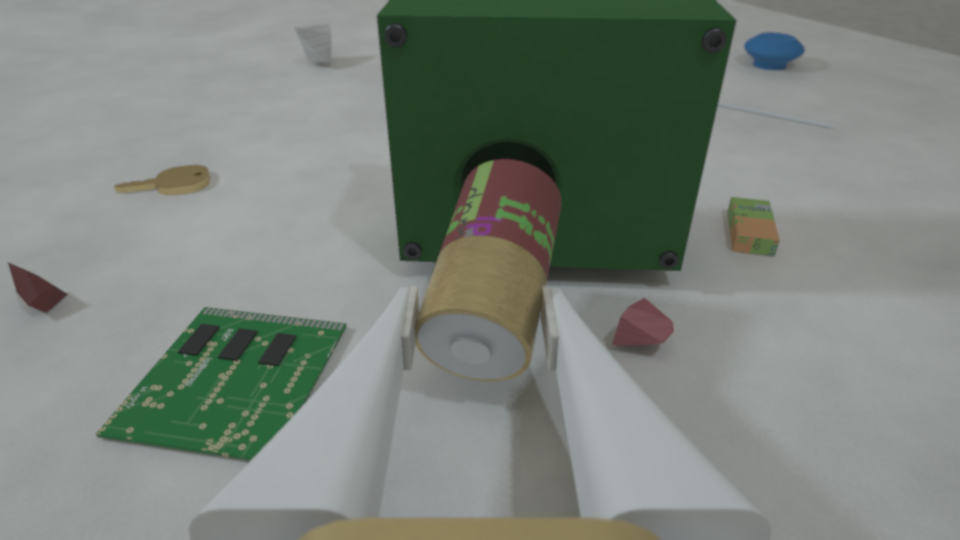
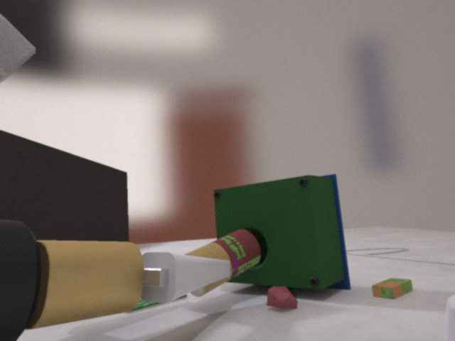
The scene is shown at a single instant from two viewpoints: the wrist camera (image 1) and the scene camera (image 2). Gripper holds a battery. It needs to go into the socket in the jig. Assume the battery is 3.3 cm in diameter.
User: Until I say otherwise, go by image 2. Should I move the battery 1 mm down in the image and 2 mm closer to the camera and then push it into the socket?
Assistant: No. That move goes the wrong way. Tilt the battery's rear end 12° up in the image and 10° closer to the camera, pivoting on its leading end. Shift the battery 1 mm down in the image and 2 mm farther from the camera. Then slide it straight in.
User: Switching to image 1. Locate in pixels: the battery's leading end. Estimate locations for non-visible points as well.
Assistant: (511, 198)
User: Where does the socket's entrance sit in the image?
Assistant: (507, 189)
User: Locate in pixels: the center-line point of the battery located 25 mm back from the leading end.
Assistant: (497, 252)
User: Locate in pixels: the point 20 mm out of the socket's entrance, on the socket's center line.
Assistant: (505, 219)
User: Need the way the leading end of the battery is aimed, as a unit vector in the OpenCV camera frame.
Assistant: [0.21, -0.74, 0.64]
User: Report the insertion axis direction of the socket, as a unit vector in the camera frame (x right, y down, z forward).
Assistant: [0.07, -0.58, 0.81]
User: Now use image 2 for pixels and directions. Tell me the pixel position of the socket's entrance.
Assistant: (250, 247)
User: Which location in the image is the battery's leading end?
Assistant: (246, 247)
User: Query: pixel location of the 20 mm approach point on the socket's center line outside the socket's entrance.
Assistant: (236, 250)
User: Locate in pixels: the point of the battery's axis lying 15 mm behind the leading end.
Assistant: (234, 253)
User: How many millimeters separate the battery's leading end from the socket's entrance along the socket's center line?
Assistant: 8 mm
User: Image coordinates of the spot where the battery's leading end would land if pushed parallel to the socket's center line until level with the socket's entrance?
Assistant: (251, 246)
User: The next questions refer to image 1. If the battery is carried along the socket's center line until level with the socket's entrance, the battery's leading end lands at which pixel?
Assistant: (512, 186)
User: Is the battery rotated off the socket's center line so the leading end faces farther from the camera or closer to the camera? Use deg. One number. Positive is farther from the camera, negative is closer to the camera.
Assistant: -14
